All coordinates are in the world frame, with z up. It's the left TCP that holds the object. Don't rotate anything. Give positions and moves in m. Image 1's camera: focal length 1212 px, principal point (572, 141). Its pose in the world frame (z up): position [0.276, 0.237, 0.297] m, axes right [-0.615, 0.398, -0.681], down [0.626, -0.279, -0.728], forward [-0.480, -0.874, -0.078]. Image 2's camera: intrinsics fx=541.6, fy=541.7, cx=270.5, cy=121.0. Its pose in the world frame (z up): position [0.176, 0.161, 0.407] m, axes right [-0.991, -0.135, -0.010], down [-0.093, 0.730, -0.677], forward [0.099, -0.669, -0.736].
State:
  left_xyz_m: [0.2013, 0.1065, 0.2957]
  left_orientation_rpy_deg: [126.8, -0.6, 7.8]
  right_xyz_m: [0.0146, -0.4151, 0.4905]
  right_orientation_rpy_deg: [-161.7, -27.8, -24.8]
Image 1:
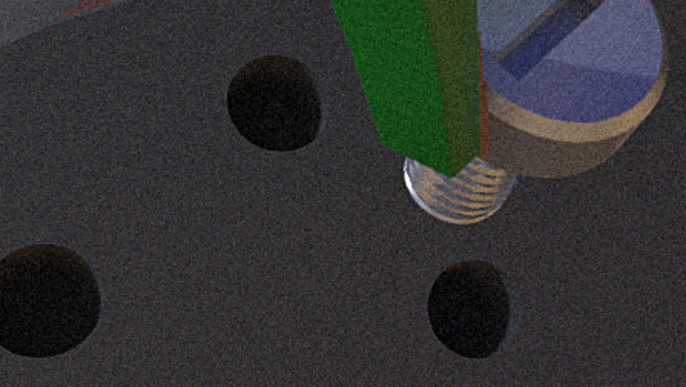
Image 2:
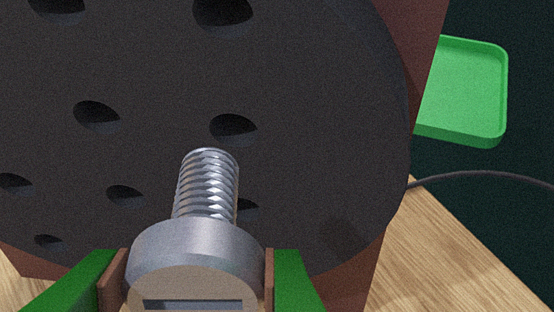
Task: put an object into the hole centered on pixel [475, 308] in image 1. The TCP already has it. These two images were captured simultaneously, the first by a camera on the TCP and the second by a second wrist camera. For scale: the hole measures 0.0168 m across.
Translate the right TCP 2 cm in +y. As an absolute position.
[0.0146, -0.3951, 0.4905]
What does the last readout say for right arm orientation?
[-161.7, -27.8, -24.8]
